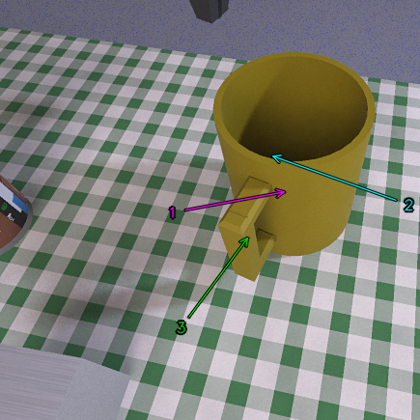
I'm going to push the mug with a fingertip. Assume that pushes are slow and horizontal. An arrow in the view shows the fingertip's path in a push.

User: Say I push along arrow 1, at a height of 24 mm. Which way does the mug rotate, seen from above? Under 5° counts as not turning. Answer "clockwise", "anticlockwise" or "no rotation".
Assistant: no rotation
